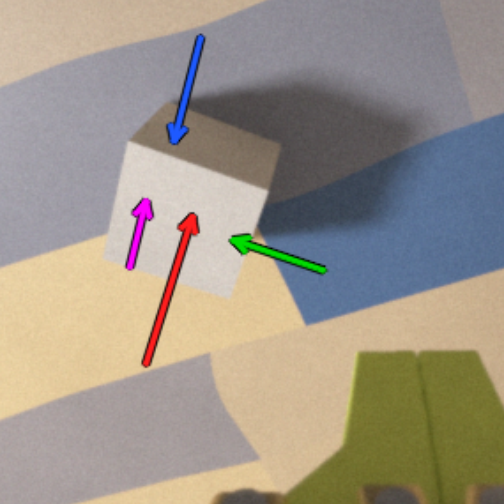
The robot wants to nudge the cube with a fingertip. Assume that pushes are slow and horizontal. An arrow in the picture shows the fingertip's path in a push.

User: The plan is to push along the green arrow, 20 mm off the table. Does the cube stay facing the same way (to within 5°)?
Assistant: No.
